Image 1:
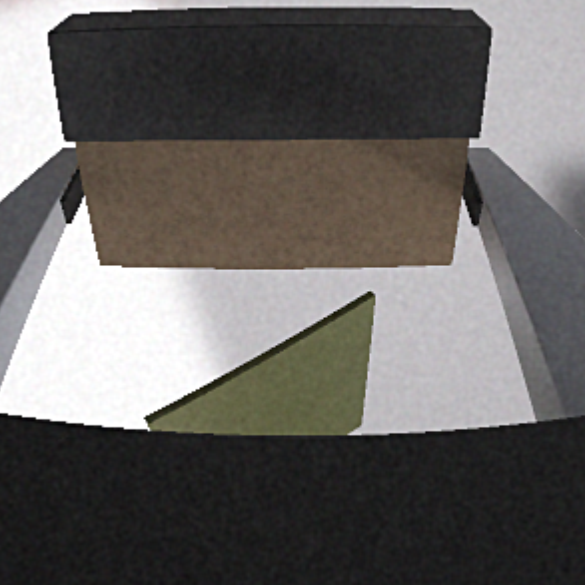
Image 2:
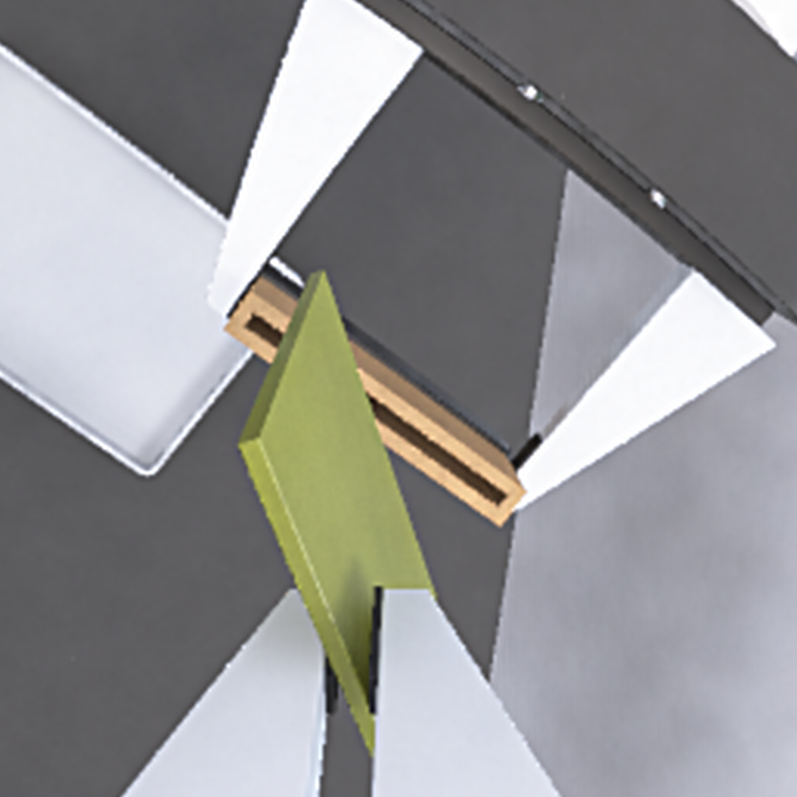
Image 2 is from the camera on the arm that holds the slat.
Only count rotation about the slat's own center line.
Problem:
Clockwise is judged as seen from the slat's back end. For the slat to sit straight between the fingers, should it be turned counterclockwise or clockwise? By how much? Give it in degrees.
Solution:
clockwise, 17°

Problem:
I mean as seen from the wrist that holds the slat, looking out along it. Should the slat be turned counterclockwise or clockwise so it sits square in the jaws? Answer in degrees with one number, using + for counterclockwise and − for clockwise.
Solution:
-17
